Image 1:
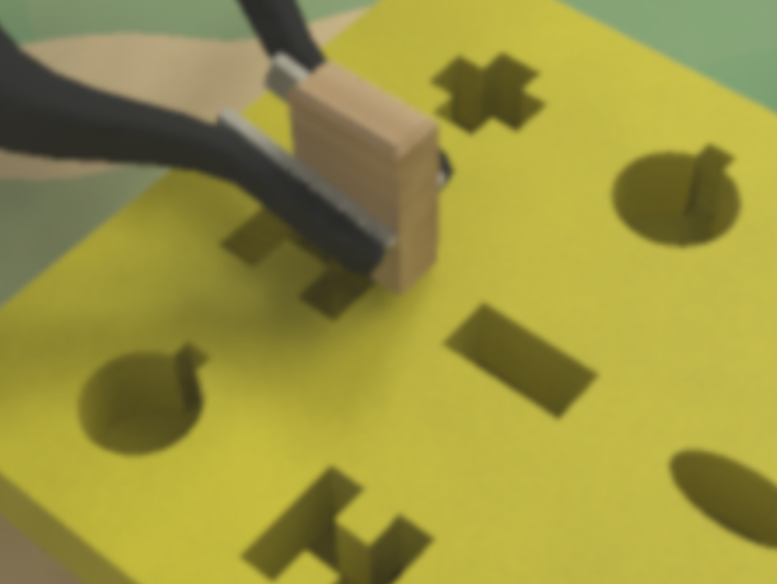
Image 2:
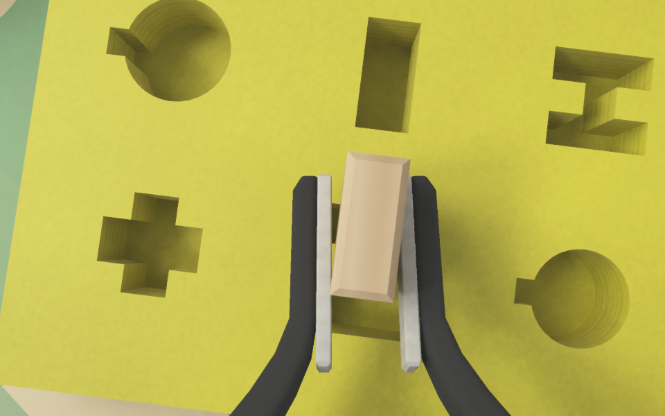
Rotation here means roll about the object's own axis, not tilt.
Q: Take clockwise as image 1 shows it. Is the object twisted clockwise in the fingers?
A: Yes
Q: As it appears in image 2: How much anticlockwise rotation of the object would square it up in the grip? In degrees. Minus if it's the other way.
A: 7
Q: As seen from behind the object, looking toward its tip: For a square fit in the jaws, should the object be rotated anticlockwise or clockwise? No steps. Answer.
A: Anticlockwise
